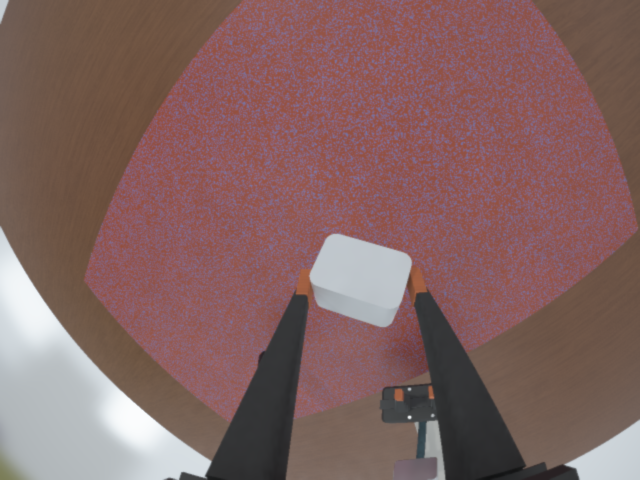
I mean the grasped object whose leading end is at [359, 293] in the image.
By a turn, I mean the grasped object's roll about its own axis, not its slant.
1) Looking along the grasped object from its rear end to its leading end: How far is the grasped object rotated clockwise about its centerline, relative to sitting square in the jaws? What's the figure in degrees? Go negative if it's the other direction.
20

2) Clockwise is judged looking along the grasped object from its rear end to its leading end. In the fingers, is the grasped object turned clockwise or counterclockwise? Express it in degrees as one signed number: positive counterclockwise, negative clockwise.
-20

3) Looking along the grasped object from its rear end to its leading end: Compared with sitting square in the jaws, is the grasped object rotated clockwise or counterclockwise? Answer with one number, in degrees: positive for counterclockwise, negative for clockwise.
-20
